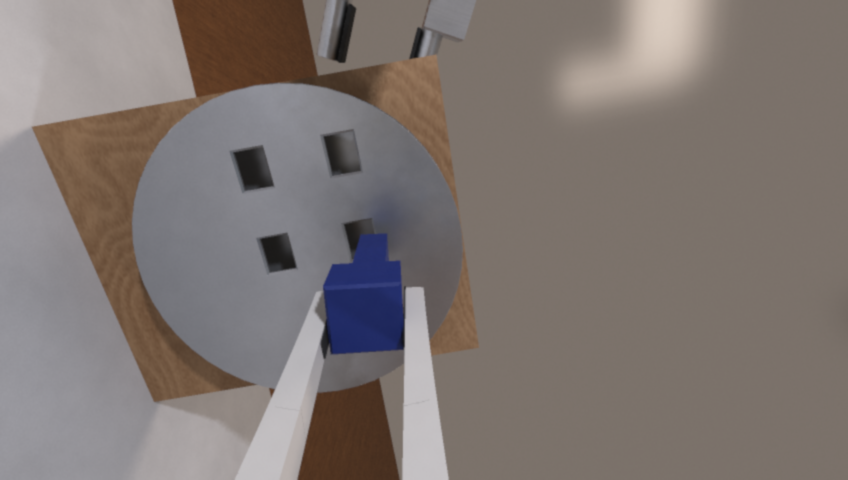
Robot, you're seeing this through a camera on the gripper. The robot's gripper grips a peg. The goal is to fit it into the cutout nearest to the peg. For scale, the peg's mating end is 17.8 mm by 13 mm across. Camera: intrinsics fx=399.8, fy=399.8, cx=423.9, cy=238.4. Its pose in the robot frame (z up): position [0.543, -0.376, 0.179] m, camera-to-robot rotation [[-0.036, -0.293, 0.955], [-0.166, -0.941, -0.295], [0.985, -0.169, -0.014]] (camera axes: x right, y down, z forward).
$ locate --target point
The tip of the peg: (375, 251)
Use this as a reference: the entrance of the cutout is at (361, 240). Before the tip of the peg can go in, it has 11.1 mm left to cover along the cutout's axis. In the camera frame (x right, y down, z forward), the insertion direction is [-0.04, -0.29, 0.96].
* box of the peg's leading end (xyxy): [360, 233, 389, 268]
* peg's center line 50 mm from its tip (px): (369, 292)
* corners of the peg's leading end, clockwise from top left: (360, 234), (387, 233), (389, 267), (363, 268)
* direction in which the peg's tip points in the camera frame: [-0.07, -0.29, 0.96]
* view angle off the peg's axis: 19°
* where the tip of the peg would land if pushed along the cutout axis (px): (376, 244)
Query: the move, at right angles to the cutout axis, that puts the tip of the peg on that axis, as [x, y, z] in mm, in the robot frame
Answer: [0.0, 3.7, -7.5]
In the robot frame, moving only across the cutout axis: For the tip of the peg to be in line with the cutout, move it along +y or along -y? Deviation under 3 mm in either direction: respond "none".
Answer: +y
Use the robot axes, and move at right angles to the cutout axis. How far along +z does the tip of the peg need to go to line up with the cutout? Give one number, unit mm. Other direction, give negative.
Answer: -7.5
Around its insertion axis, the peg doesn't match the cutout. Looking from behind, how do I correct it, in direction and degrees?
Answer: Counter-clockwise by 8°
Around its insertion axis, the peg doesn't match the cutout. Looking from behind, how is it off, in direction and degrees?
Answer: Clockwise by 8°
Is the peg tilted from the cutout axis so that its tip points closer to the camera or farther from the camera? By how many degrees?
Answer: farther, 1°
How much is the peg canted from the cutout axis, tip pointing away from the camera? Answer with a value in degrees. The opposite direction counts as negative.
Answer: 1
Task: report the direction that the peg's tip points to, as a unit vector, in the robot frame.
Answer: [1.00, 0.00, -0.03]
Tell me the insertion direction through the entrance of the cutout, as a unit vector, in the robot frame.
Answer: [1.00, 0.00, 0.00]
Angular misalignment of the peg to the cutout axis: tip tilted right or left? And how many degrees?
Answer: left, 2°
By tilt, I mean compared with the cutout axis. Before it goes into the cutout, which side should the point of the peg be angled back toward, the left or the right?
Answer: It should be angled back toward the right.
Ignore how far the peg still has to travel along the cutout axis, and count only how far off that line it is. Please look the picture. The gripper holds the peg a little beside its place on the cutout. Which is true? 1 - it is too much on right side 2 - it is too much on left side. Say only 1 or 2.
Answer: 1
